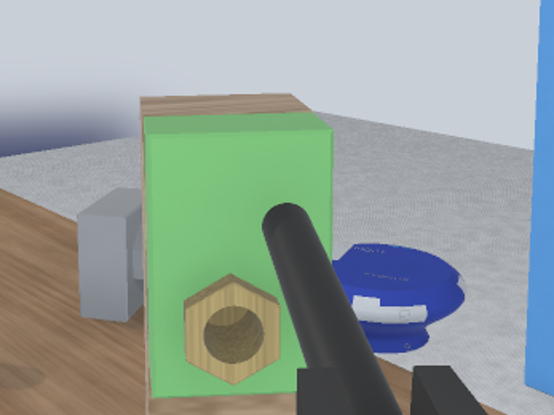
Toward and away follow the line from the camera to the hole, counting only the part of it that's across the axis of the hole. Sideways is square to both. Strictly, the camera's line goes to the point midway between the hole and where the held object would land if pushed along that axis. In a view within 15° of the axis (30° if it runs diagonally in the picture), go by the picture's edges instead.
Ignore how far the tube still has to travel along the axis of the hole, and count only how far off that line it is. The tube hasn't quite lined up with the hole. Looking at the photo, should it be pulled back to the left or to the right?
It should be pulled back to the left.
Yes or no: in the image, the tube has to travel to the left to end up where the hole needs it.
Yes
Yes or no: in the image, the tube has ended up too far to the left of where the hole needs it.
No
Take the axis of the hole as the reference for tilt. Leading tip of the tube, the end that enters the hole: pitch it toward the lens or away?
Away
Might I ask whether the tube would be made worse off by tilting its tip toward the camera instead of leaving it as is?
Yes
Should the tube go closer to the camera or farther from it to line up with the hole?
Farther
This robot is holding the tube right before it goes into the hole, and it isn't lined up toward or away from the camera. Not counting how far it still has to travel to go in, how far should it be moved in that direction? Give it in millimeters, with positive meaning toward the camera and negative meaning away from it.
-18.8 mm
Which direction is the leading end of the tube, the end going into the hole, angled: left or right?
right
